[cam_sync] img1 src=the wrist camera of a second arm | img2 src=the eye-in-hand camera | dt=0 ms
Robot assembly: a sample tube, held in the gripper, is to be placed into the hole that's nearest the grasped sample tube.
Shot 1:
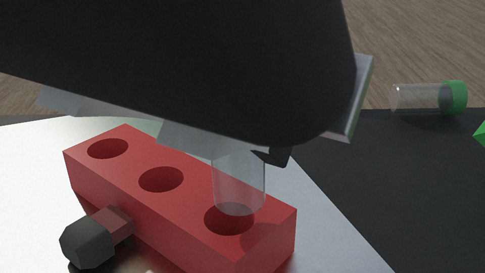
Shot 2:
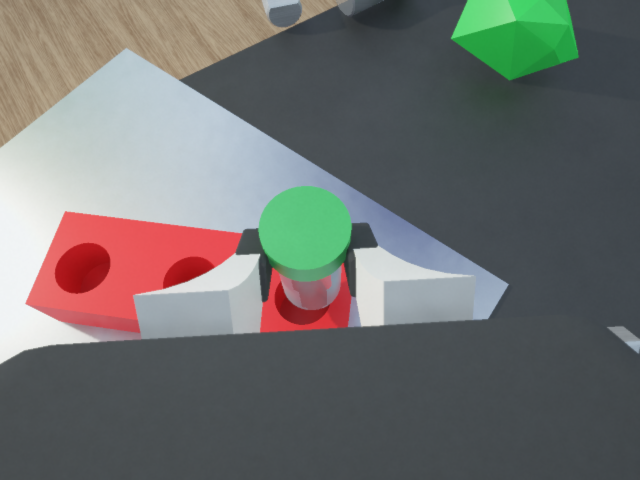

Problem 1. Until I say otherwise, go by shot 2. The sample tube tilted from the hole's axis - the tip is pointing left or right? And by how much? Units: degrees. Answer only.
Right, 1°

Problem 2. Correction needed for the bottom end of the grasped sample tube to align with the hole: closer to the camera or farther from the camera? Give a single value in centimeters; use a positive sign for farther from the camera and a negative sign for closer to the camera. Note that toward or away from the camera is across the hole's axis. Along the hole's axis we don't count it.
-0.22

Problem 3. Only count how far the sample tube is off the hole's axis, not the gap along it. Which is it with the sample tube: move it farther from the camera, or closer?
Move it closer to the camera, 2.2 mm.

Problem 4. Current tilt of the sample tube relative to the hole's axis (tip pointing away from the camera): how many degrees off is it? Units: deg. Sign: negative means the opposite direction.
1

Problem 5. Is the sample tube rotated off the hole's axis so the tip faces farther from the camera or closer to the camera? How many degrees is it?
Farther, 1°

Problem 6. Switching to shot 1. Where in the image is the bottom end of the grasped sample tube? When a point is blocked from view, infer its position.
(239, 200)

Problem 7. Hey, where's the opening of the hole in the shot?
(229, 218)

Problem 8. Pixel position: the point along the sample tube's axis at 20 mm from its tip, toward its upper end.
(238, 163)

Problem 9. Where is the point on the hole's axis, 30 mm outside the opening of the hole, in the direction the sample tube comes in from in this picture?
(227, 163)

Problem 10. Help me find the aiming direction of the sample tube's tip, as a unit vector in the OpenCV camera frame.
[0.03, 0.86, 0.51]

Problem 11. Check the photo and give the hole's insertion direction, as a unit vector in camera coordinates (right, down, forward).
[0.01, 0.87, 0.50]

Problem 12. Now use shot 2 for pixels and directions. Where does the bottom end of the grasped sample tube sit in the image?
(312, 282)

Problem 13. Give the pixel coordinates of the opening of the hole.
(302, 297)

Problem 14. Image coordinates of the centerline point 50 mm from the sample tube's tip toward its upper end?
(305, 229)

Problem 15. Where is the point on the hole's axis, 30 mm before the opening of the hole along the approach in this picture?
(298, 270)

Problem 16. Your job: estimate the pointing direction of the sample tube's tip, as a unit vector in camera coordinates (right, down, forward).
[0.02, 0.41, 0.91]

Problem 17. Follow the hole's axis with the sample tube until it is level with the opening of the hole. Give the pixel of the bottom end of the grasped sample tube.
(312, 290)

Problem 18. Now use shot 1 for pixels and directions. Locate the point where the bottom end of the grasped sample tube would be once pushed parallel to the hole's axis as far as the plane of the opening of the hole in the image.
(239, 217)
